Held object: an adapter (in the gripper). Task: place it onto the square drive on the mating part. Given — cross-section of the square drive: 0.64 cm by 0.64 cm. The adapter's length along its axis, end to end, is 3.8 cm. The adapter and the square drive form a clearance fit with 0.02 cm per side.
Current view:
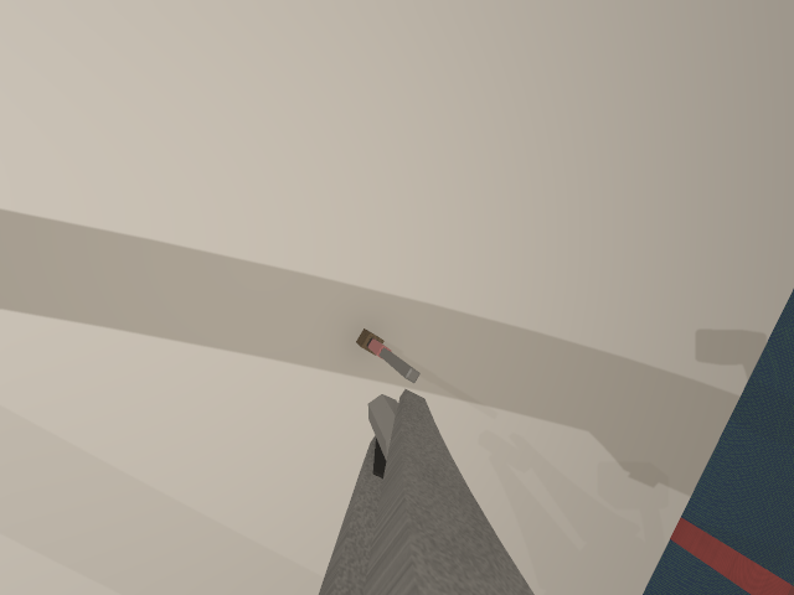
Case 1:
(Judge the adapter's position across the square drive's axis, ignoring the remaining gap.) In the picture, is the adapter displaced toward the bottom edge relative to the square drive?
Yes
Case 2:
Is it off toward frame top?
No
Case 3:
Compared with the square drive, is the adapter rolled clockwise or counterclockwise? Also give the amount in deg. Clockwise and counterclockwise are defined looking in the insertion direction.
5° counterclockwise
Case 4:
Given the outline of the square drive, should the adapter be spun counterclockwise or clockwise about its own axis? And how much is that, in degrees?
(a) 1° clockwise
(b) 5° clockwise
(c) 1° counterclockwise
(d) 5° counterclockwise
b
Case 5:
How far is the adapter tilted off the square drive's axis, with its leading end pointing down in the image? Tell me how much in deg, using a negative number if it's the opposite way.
-3
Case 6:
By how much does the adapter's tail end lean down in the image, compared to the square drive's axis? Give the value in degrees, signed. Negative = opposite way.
3
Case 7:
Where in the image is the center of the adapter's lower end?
x=382, y=409
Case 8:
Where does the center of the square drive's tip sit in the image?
x=413, y=376
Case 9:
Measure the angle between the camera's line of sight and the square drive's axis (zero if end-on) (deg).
24
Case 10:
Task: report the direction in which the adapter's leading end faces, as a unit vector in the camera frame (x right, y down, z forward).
[-0.25, -0.09, 0.96]
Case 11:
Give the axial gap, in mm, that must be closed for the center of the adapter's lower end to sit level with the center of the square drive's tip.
11 mm
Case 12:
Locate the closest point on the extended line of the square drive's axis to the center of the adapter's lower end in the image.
x=420, y=381
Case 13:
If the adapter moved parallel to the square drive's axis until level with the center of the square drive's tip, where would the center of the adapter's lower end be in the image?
x=377, y=402
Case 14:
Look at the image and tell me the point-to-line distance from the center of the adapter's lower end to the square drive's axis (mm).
23
